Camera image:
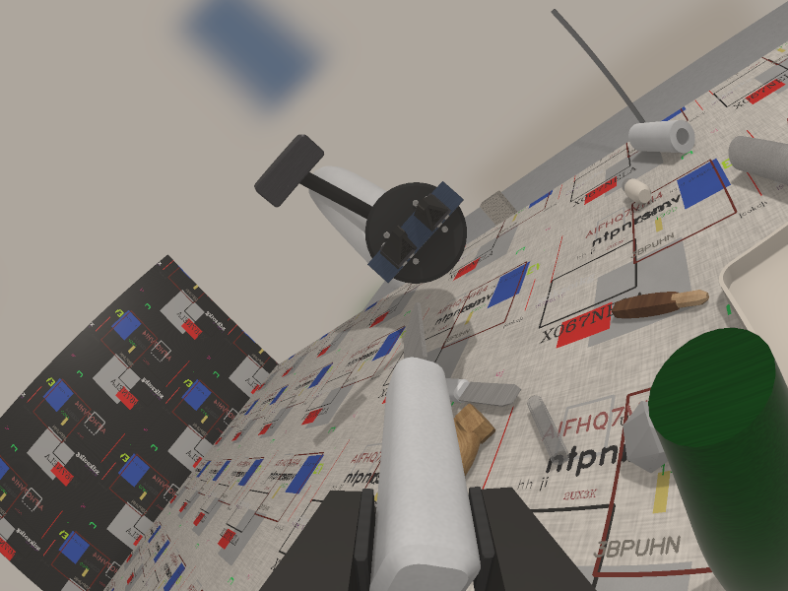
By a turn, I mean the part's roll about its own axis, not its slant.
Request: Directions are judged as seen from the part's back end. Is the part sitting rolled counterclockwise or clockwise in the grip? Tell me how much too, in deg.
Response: clockwise, 18°
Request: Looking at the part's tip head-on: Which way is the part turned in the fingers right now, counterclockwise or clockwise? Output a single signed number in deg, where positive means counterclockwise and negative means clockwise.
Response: +18
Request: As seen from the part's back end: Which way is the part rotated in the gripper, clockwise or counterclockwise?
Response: clockwise
